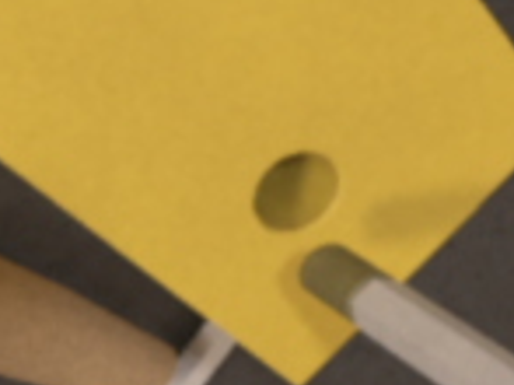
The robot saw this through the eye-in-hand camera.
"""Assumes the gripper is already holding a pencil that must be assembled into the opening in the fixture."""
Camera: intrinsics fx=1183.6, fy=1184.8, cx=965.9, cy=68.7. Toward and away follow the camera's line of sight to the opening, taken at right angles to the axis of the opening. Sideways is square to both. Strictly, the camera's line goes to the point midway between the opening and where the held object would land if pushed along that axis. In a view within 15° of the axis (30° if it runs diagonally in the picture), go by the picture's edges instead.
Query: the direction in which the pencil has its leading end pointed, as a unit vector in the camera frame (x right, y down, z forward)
[-0.82, -0.28, 0.50]
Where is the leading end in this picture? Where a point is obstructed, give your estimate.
[321, 265]
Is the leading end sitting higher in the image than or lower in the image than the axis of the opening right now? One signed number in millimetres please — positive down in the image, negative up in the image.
6.1
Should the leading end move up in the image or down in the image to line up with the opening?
up
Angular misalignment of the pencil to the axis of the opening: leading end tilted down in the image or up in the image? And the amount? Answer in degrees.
0.0 deg
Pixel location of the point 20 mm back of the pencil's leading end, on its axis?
[408, 324]
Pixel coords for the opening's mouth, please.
[299, 192]
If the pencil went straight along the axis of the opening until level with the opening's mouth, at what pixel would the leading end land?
[279, 237]
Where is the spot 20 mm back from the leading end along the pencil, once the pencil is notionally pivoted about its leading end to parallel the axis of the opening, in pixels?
[408, 324]
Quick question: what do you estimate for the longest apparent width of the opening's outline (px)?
92
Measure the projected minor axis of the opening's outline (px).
71
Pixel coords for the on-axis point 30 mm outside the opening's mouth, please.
[427, 272]
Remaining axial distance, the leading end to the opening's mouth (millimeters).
10.7 mm
